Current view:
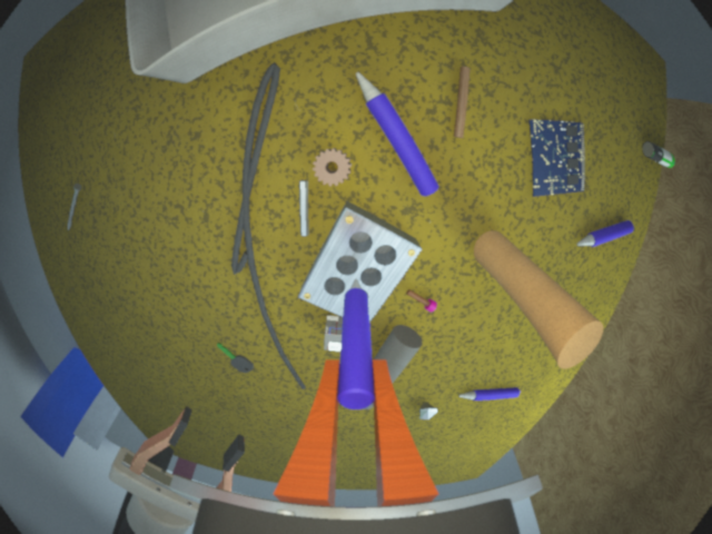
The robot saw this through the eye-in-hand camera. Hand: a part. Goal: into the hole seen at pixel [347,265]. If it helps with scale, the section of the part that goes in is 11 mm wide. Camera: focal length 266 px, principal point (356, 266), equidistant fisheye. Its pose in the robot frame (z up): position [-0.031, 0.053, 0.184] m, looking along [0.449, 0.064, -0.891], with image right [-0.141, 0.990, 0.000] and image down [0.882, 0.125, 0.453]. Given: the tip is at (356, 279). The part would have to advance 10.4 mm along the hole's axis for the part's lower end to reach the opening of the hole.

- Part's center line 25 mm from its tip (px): (356, 301)
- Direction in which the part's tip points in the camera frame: [0.00, -0.45, 0.89]
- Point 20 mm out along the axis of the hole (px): (346, 279)
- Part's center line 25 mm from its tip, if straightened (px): (356, 301)
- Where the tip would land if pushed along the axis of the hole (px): (356, 272)

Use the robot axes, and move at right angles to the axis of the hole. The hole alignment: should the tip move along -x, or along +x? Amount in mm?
-x, 5 mm

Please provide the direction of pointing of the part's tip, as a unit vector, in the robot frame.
[0.00, 0.00, -1.00]

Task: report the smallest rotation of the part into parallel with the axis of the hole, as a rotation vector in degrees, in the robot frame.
[0, 0, 0]

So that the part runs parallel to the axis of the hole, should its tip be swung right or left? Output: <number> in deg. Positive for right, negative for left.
0

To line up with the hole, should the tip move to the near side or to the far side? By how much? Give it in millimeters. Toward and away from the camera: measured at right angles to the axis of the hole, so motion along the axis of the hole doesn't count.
Near side, 5 mm

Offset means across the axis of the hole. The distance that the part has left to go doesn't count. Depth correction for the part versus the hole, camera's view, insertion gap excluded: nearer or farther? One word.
nearer
